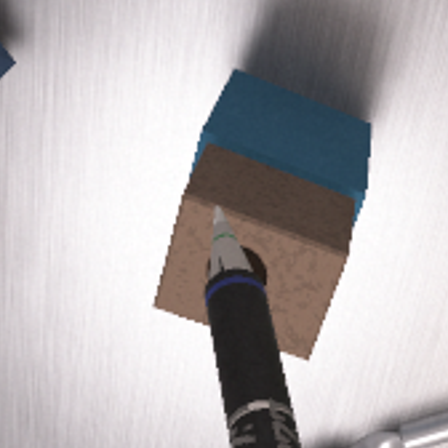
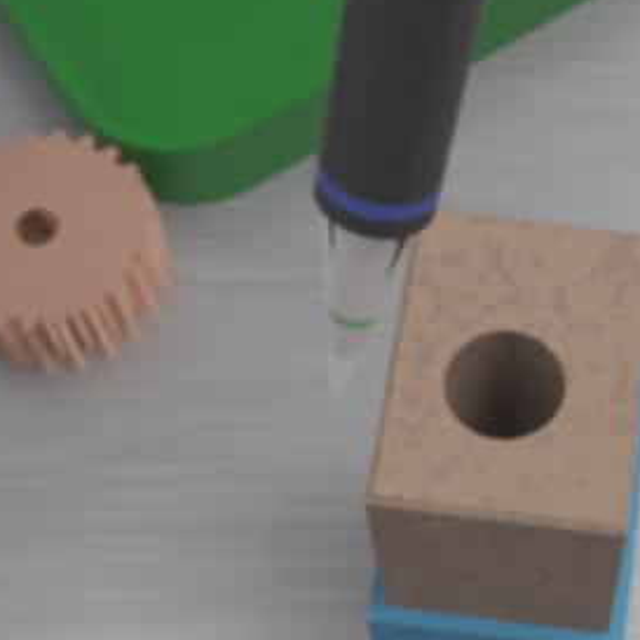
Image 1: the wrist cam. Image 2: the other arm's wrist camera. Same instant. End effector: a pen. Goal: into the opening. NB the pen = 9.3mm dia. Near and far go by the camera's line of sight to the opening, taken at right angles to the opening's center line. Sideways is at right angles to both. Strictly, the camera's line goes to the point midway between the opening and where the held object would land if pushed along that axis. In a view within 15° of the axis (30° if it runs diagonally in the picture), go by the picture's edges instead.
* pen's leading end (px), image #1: [217, 208]
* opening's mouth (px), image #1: [236, 274]
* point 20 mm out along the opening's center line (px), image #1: [220, 325]
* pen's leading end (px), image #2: [336, 390]
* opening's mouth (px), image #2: [504, 384]
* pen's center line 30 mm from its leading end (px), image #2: [394, 99]
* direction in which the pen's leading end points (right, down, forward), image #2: [-0.21, 0.62, 0.75]
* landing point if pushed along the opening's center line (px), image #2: [344, 427]
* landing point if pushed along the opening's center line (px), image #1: [224, 192]
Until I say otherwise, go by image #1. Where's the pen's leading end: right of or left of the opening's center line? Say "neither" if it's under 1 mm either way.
left
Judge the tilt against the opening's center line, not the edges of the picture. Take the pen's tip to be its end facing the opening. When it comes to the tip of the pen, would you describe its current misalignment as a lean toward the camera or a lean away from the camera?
Toward
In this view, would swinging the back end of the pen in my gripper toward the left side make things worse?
No
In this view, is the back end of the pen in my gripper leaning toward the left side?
No
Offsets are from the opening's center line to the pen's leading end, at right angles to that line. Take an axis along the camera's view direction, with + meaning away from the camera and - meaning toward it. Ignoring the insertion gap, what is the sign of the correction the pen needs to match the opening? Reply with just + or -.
+
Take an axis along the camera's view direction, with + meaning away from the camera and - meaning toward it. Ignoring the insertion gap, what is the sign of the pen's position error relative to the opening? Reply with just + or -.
-
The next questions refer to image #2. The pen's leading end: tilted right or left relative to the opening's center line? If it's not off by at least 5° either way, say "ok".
left
